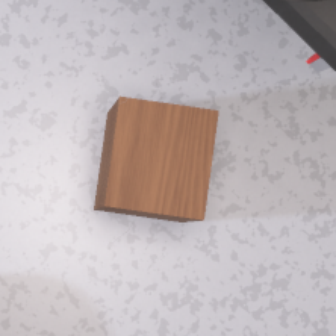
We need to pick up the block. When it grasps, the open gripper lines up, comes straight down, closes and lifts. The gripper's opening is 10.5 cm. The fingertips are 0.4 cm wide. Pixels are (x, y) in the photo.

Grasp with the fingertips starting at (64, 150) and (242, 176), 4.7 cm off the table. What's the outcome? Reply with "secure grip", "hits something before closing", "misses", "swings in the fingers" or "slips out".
secure grip
